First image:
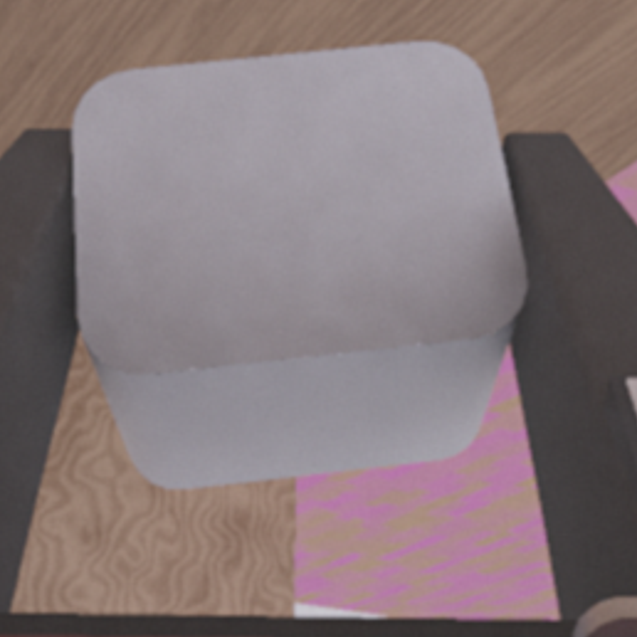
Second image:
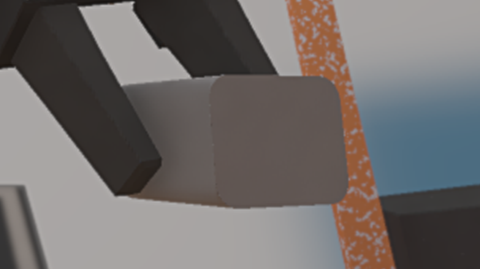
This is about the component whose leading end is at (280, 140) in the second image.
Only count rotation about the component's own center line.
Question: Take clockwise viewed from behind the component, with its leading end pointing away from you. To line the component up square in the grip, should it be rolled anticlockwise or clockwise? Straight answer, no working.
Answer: Clockwise

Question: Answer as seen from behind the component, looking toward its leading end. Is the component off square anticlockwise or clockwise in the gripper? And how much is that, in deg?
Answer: Anticlockwise, 7°

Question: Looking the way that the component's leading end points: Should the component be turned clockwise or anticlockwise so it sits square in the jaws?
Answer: Clockwise

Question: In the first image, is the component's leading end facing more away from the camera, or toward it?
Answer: Away
